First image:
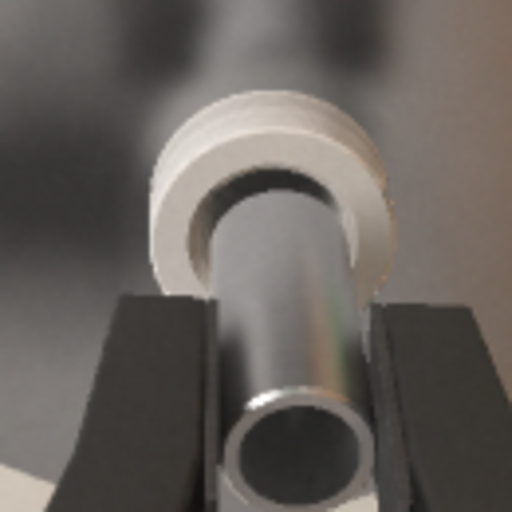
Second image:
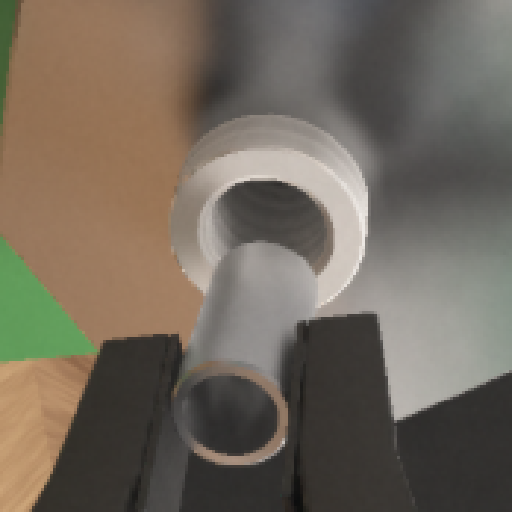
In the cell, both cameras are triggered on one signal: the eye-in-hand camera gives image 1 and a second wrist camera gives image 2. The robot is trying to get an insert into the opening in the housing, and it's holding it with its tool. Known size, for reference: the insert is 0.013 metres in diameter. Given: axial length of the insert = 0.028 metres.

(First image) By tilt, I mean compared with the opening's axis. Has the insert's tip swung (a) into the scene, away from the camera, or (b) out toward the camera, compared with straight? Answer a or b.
b
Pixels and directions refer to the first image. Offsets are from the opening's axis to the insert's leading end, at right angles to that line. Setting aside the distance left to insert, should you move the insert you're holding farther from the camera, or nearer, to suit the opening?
Farther
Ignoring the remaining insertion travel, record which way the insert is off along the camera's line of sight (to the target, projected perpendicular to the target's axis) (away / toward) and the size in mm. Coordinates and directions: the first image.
Toward, 3.2 mm
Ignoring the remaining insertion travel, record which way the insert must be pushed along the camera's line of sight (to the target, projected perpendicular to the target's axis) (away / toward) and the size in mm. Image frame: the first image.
Away, 3.2 mm
